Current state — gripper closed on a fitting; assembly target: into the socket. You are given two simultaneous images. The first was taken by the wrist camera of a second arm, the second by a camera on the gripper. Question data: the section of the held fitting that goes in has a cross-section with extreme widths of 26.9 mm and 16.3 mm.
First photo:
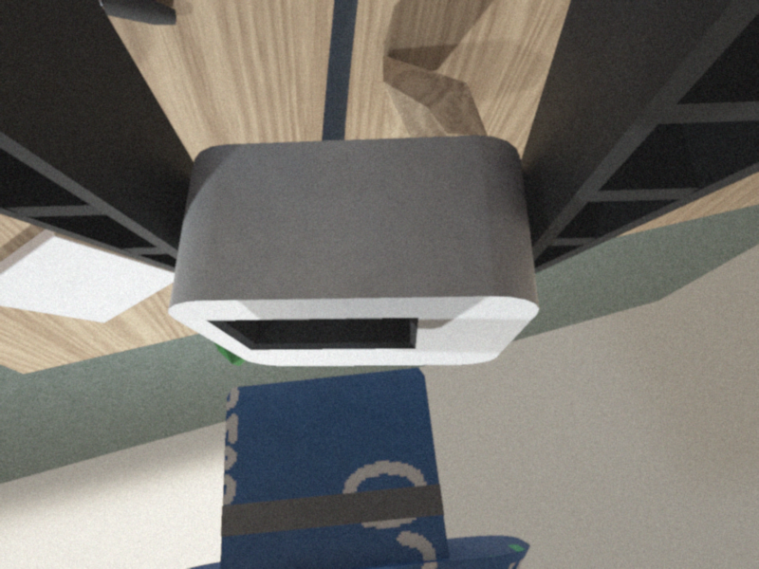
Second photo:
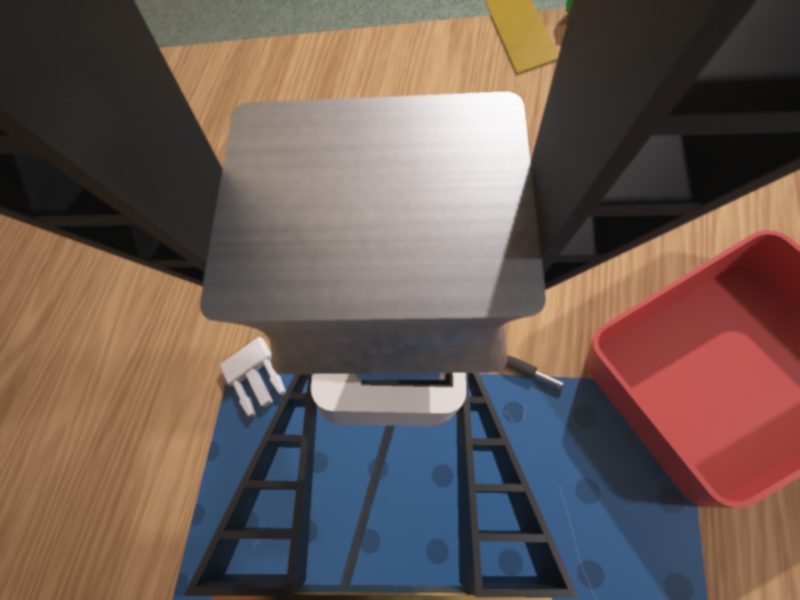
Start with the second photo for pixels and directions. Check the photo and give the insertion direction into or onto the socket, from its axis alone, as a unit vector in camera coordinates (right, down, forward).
[-0.05, 0.41, 0.91]
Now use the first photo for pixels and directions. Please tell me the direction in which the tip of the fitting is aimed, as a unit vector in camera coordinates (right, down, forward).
[-0.09, -0.92, 0.39]
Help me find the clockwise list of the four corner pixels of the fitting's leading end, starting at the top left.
[233, 387], [418, 367], [417, 388], [266, 404]
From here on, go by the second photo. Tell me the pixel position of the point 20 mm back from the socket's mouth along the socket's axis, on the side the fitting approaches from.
[411, 336]
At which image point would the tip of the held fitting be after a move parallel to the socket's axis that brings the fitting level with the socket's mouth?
[399, 363]
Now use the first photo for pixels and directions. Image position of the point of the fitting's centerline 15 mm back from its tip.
[340, 495]
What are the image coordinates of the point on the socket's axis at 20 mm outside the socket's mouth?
[316, 467]
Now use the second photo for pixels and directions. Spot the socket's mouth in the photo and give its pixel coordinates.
[407, 357]
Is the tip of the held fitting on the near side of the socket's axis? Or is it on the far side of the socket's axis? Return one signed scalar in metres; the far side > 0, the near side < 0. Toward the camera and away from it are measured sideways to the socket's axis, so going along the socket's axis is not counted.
-0.0026
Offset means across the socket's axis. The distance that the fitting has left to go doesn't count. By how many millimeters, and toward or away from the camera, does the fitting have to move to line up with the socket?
2.6 mm away from the camera.
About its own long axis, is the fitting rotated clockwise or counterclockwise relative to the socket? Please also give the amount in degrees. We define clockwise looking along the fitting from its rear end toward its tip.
0 deg
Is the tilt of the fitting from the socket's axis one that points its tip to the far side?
yes
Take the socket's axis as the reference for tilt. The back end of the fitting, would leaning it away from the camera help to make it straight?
Yes
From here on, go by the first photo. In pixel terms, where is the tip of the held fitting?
[334, 388]
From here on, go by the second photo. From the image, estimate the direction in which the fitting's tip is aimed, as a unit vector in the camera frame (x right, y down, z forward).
[0.05, 0.36, 0.93]
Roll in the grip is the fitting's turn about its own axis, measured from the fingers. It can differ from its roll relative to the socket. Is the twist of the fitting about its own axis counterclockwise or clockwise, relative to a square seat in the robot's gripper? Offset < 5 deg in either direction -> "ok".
ok
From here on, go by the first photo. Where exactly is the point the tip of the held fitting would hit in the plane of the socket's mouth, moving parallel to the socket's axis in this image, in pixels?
[336, 332]
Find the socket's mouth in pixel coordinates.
[322, 336]
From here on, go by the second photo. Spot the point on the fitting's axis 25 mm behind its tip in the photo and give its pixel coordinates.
[396, 330]
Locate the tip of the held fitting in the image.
[401, 355]
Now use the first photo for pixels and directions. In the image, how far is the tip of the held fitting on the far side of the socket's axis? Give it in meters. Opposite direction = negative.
-0.0026
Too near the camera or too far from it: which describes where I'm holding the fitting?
Too near the camera.
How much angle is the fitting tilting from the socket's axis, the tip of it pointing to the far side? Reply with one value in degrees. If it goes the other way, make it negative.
+4
